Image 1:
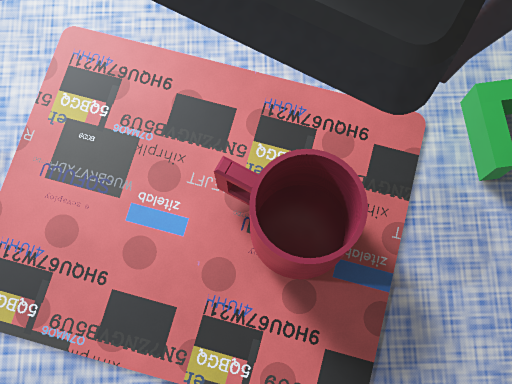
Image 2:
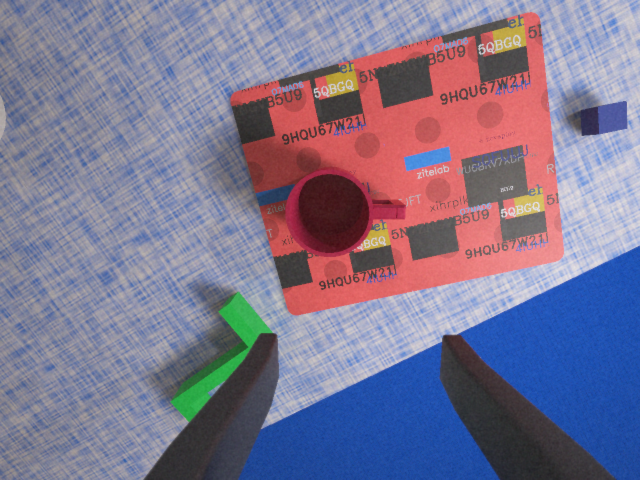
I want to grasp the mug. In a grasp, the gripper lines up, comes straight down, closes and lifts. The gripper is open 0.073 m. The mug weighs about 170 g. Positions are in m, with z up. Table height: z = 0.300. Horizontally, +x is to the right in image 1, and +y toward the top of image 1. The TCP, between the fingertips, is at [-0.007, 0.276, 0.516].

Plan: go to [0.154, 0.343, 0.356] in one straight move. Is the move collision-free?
Yes
